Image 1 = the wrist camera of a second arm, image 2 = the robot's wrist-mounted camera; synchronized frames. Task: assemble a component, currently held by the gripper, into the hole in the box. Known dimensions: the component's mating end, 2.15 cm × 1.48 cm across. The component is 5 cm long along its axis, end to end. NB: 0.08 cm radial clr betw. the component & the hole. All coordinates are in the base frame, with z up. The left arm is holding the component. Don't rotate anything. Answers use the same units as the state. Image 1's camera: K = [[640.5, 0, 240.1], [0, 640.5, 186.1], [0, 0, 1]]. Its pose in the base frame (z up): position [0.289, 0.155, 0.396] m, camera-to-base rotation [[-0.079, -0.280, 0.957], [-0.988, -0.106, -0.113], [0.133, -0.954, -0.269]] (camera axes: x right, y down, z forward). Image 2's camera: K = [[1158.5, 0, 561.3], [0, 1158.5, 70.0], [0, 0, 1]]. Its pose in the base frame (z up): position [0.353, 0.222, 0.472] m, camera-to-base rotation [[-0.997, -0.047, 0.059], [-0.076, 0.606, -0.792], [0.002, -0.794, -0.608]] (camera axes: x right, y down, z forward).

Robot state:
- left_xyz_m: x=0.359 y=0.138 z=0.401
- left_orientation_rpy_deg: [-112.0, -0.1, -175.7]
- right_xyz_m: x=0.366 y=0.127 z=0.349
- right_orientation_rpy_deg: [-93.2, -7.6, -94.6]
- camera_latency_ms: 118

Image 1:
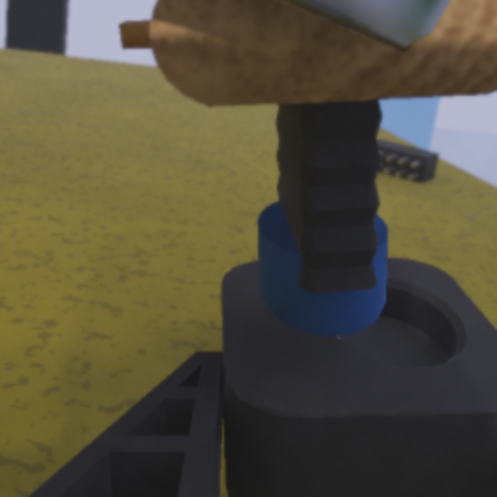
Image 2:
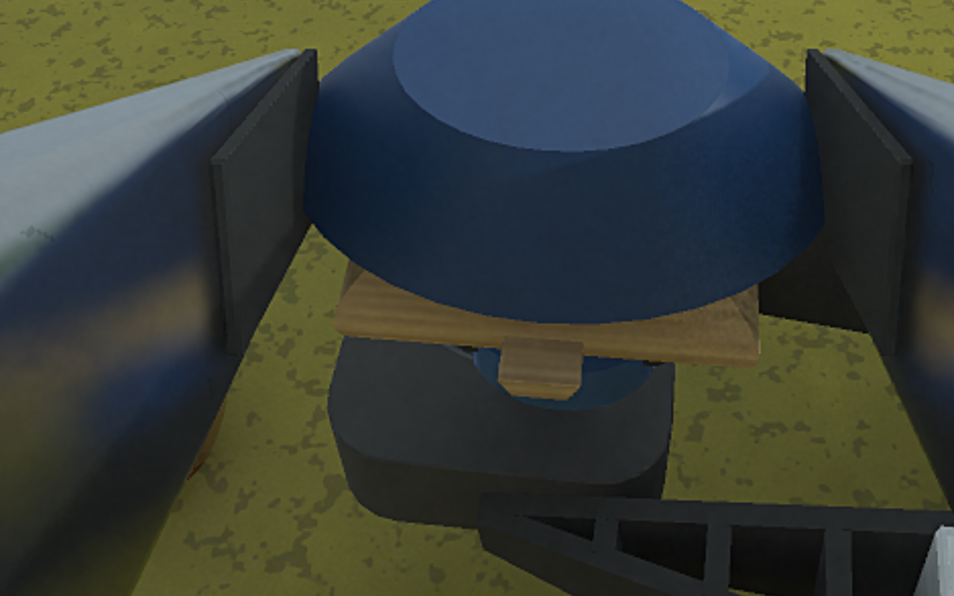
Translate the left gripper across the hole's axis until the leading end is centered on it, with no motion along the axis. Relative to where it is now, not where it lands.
x=0.007 y=-0.011 z=0.002
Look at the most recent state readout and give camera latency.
118 ms
